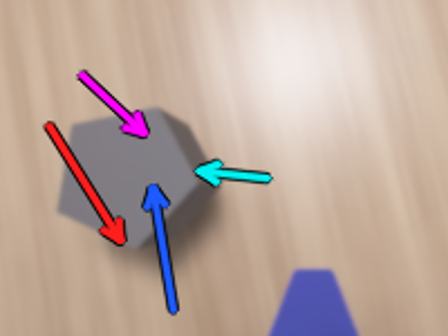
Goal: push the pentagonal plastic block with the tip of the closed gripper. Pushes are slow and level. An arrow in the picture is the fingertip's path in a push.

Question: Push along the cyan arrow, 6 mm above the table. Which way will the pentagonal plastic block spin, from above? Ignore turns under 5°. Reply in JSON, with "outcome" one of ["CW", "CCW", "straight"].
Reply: {"outcome": "straight"}
